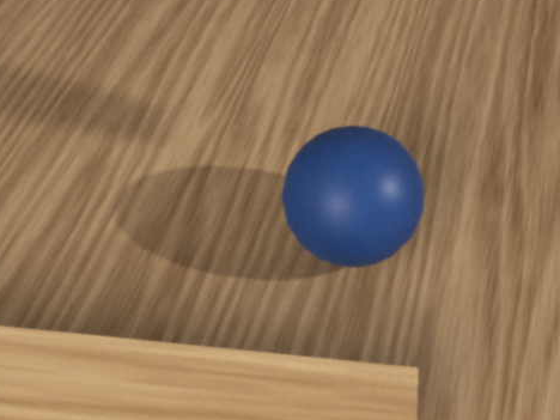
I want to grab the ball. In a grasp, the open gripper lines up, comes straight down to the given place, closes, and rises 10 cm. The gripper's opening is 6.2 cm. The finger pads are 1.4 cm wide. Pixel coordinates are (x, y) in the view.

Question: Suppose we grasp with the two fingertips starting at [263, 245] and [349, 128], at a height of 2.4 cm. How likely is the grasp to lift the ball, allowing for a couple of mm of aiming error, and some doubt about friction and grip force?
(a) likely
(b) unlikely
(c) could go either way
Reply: c
